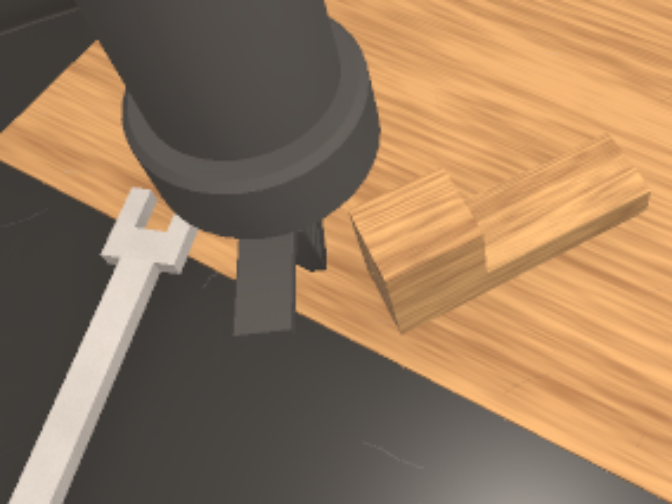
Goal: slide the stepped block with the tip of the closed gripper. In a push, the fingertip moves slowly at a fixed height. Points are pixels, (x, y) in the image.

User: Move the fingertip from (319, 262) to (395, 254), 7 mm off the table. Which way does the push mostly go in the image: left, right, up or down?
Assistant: right

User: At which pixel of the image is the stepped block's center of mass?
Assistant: (476, 233)

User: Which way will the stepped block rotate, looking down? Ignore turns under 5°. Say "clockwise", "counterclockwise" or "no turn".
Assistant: no turn
